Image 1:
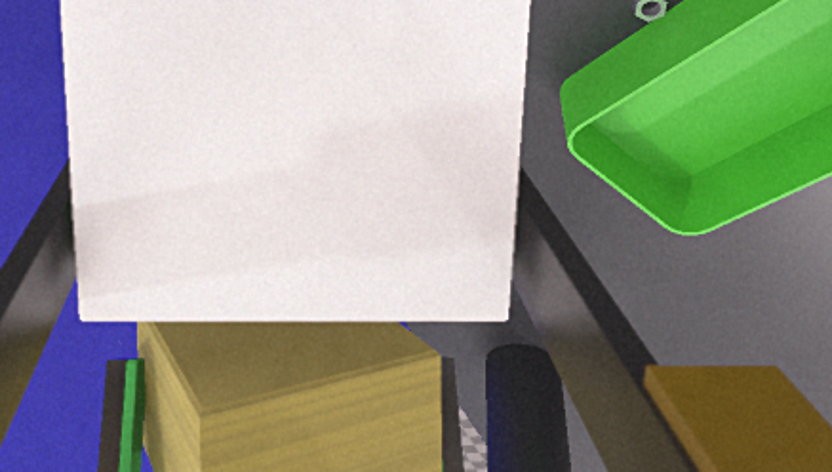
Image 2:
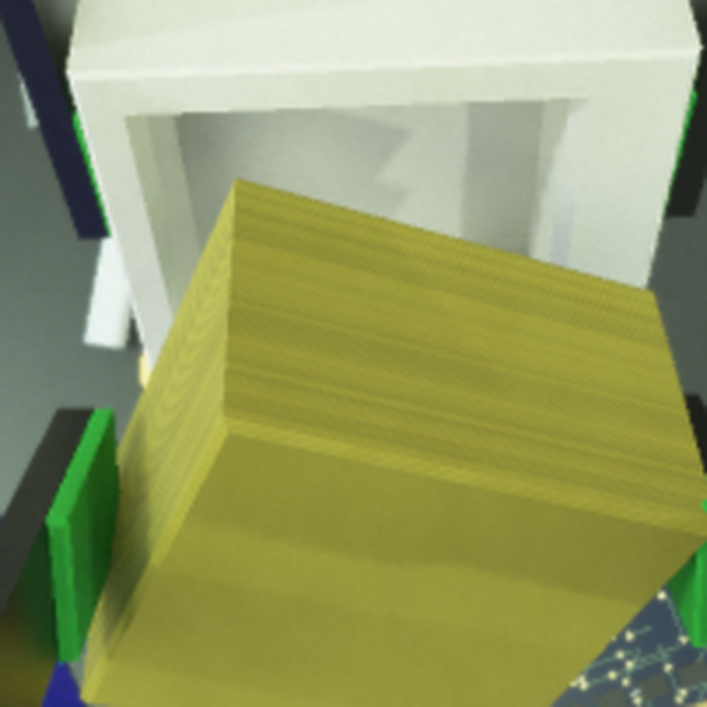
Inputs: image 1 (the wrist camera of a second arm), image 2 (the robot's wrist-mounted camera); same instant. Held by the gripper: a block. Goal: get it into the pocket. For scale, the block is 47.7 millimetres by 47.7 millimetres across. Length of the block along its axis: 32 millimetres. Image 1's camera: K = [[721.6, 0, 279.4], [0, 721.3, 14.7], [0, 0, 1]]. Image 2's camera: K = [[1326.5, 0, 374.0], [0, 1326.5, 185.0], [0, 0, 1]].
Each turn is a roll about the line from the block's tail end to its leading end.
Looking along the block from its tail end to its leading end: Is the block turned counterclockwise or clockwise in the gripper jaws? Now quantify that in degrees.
22° clockwise
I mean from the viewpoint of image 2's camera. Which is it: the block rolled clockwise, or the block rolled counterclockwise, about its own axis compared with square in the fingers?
Clockwise
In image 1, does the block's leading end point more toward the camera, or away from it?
Toward
